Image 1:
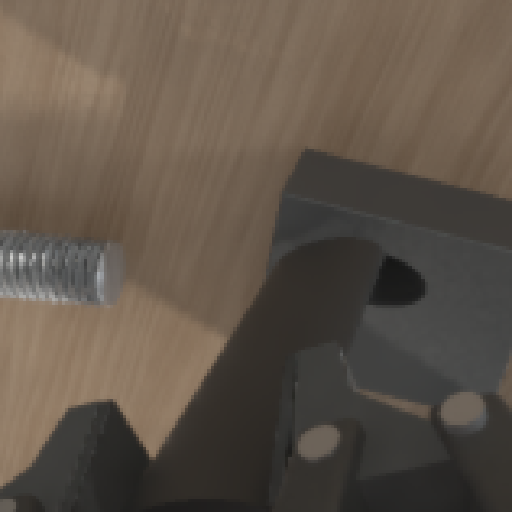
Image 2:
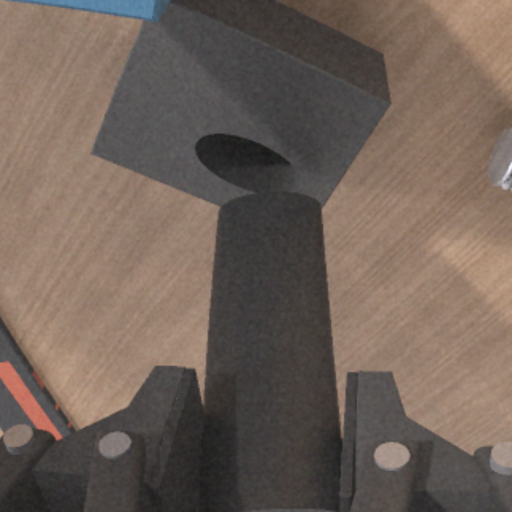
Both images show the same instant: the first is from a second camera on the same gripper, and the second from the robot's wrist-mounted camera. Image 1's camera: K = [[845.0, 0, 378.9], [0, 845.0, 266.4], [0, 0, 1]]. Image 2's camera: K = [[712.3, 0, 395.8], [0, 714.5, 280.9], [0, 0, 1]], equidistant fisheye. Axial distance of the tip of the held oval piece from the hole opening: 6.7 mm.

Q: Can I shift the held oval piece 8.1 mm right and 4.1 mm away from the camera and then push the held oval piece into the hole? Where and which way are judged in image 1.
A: No. Swing the held oval piece's tail end 3.7° right, pivoting on its leading end. Turn it 30.2° clockwise, as seen from its tail end. Then make that move, and guide it straight in.
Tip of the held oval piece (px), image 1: (328, 263)
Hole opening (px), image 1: (366, 277)
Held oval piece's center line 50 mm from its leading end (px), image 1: (254, 411)
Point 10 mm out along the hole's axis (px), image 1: (360, 300)
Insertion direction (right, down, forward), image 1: [0.10, -0.45, 0.89]
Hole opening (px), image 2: (247, 165)
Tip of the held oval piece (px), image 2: (269, 210)
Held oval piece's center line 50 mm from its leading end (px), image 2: (270, 394)
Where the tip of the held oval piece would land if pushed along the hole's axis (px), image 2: (271, 193)
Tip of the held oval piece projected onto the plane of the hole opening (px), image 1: (333, 248)
